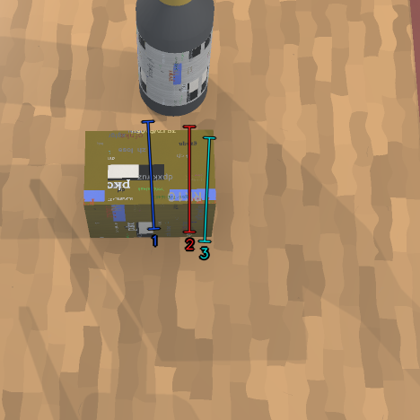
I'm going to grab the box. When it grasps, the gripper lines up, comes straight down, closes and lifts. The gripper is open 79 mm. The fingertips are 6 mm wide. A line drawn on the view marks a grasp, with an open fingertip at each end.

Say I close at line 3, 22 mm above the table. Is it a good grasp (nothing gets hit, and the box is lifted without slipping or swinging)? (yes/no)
yes
